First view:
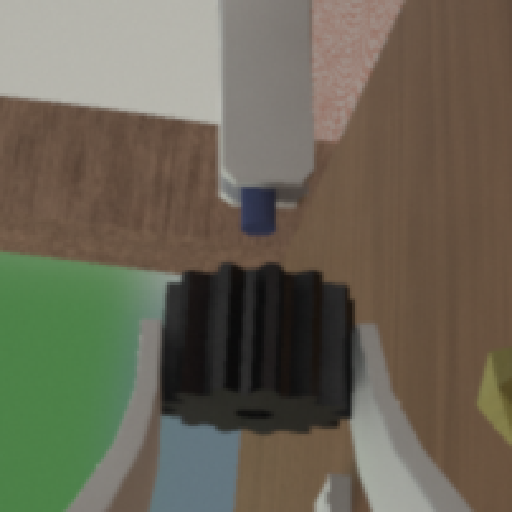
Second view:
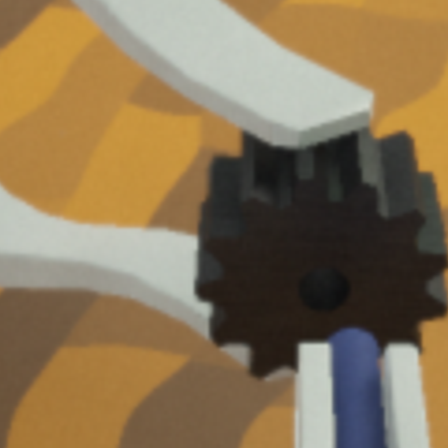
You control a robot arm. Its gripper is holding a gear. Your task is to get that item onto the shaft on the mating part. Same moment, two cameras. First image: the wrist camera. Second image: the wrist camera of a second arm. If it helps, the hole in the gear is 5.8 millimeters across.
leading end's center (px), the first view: [259, 296]
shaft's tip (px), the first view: [258, 229]
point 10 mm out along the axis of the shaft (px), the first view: [258, 289]
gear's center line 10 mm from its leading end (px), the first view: [256, 360]
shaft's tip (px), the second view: [351, 351]
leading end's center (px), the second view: [324, 290]
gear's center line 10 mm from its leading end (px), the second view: [321, 241]
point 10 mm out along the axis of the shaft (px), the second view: [347, 300]
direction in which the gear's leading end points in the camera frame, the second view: [-0.02, 0.61, -0.79]
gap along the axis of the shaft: 12.0 mm
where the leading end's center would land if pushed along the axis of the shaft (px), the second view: [326, 350]
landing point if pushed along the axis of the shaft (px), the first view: [259, 223]
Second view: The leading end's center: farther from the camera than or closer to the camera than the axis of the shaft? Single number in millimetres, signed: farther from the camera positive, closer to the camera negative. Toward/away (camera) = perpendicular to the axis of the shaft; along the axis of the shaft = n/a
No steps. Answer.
-0.3
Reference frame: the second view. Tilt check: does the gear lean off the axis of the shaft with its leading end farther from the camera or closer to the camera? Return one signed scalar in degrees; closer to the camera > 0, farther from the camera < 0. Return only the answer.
-3
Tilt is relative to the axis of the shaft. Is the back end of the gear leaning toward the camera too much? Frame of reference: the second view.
Yes
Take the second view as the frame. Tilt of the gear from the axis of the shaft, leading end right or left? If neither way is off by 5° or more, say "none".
none
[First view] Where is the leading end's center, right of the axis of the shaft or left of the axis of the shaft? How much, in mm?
0.1 mm right
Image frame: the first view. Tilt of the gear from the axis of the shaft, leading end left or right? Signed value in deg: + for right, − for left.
2
